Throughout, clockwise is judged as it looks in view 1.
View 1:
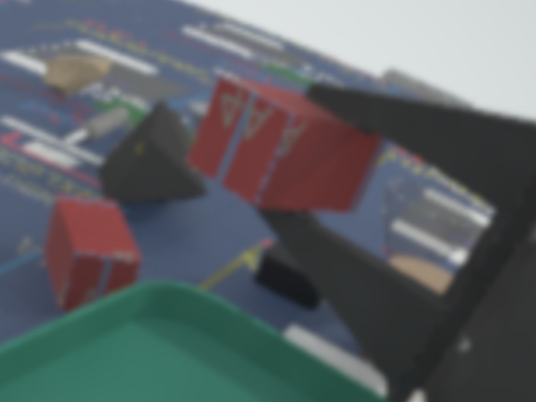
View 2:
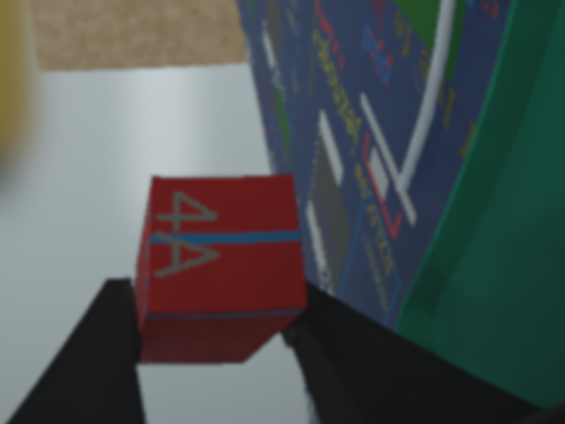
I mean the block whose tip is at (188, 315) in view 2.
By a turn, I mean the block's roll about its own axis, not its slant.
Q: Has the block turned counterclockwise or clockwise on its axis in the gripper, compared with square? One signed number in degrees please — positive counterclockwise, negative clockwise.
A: +5
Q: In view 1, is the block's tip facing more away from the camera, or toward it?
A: toward
